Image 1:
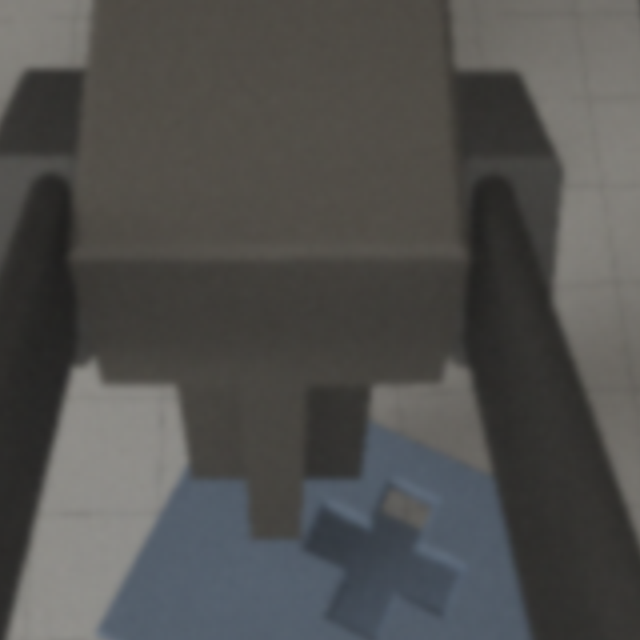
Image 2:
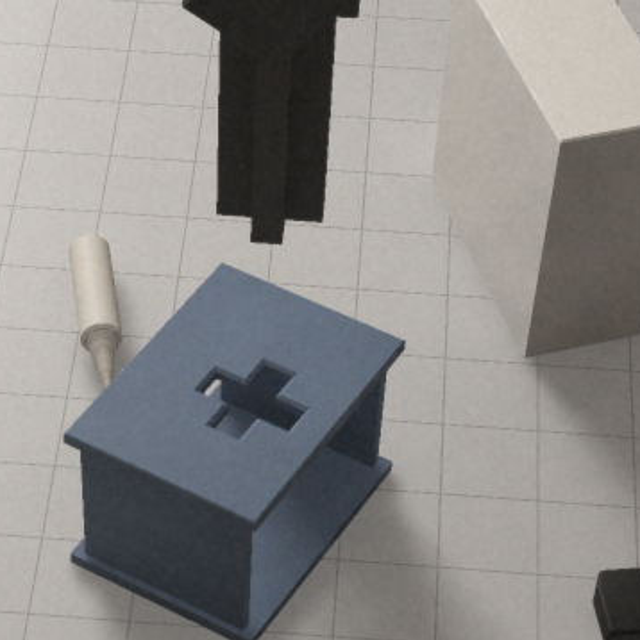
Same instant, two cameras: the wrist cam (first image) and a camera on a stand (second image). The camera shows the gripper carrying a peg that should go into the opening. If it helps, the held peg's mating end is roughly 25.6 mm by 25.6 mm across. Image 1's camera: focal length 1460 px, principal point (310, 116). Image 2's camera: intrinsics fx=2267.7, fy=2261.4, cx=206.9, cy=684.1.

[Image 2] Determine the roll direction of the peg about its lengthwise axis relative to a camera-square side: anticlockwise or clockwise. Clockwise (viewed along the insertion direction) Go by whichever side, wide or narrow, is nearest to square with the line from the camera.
Clockwise

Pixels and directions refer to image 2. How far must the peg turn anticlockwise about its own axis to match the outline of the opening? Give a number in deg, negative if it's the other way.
-26

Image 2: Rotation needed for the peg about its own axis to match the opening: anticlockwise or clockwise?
Clockwise

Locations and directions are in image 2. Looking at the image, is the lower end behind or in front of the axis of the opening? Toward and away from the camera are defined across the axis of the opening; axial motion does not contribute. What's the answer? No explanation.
Behind

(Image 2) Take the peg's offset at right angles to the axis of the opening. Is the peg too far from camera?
Yes

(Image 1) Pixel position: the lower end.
(276, 456)

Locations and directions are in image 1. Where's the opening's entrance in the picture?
(384, 556)

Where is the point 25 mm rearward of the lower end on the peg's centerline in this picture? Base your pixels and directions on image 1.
(275, 392)

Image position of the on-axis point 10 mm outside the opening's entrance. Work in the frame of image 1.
(387, 539)

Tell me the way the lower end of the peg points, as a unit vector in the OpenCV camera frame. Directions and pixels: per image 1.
[-0.01, 0.55, 0.83]

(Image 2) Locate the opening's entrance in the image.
(252, 399)

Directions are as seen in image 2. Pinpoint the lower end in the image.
(270, 210)

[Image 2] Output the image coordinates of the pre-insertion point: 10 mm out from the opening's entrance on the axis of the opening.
(253, 370)

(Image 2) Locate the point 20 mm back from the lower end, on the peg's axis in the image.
(273, 144)

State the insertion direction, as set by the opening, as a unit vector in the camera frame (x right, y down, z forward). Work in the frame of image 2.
[-0.01, 0.61, 0.79]

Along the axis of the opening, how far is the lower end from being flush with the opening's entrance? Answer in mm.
45.6 mm

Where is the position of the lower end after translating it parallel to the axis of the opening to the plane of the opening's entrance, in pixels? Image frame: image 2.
(265, 347)

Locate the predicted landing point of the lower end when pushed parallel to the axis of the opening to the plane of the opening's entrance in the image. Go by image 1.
(277, 548)
